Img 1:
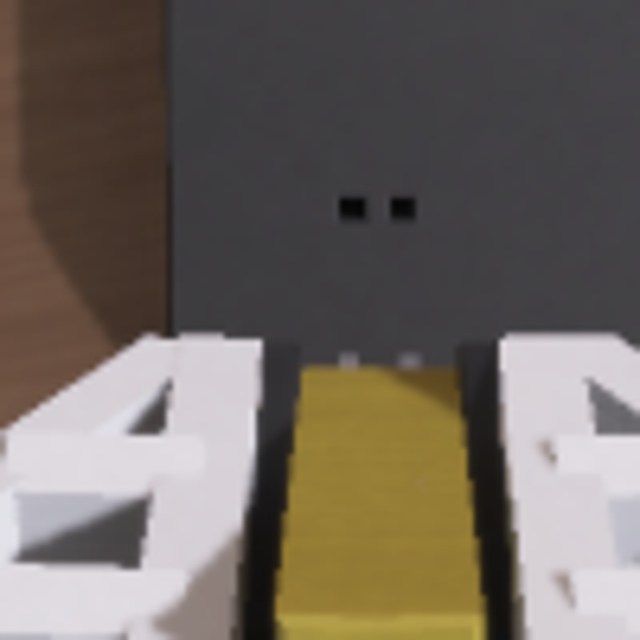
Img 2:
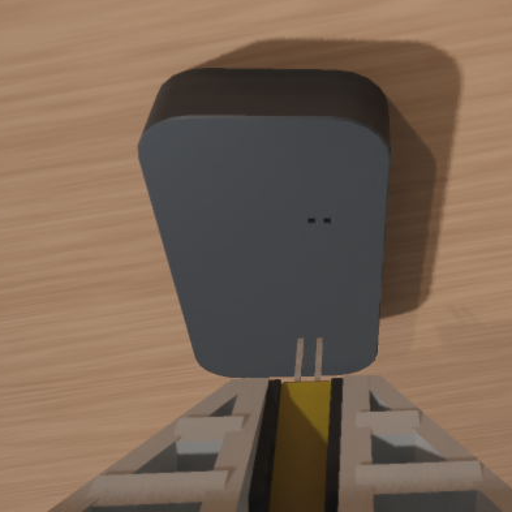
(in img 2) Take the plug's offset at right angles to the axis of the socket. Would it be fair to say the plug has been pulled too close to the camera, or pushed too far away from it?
pulled
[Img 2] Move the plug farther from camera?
Yes
